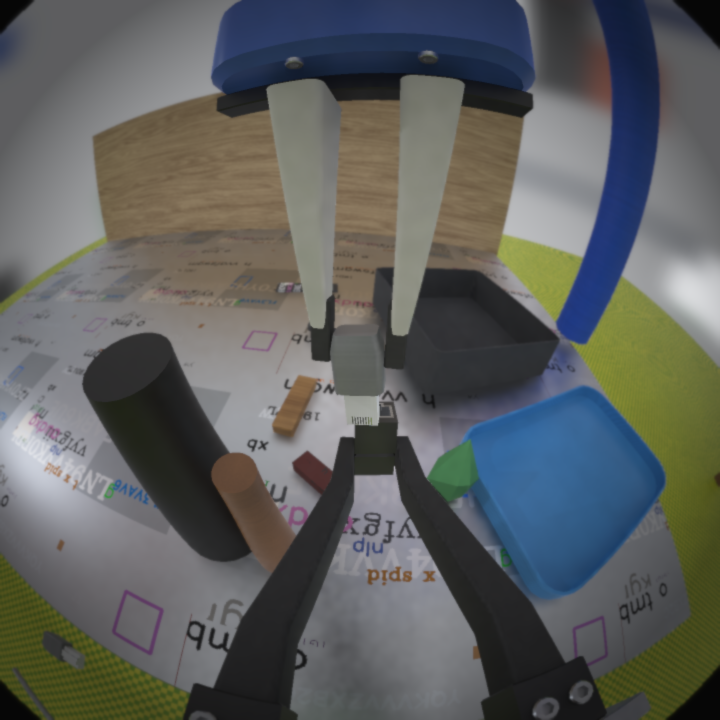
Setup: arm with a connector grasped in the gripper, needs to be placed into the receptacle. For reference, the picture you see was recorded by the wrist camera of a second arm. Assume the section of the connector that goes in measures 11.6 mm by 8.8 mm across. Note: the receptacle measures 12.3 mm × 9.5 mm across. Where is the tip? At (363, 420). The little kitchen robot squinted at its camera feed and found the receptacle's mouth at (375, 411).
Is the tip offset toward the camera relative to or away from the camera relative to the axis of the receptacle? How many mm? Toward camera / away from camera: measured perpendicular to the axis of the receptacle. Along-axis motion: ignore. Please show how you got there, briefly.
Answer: Tip at (363, 420), receptacle at (375, 411)
Gap along the axis ≈ 2.3 mm
Pushed straight in, it lands at (363, 425)
Its miss has a component of 13.8 px toward the camera
Scale that way ≈ 1.36 px/mm
Offset = 13.8 / 1.36 = 10.1 mm
Final answer: toward, 10.1 mm

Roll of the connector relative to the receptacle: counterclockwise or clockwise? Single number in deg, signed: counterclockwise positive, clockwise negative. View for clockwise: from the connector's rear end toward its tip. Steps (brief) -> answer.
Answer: Across its tip, its midline runs from (348, 419) to (378, 420)
Matched to the receptacle, that would run from (348, 421) to (378, 419)
So it's rolled about 10° clockwise
Final answer: -10

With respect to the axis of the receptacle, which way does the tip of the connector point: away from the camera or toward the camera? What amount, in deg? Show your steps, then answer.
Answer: If it were straight, the connector would be seen about 56° from end-on
It's seen about 53° from end-on
Its rear end leans 56 - 53 = 3° toward the camera, so its tip points away from the camera
Final answer: away, 3 degrees

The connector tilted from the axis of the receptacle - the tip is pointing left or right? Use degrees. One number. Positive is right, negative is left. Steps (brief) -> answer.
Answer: Tip at (363, 420)
30 mm back along its center line: (357, 347)
If it were straight, that would be at (364, 345)
The difference has a component of 6.4 px left
At about 2.97 px/mm, that's 6.4 / 2.97 = 2.2 mm
Its rear end leans asin(2.2 / 30) = 4° that way, so its tip points right
Final answer: 4

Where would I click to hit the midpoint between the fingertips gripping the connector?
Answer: (358, 360)

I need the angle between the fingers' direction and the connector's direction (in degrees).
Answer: 6 degrees

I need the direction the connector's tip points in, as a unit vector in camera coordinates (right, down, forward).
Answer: [0.08, 0.90, 0.42]

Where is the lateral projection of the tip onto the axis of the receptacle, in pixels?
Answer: (375, 406)
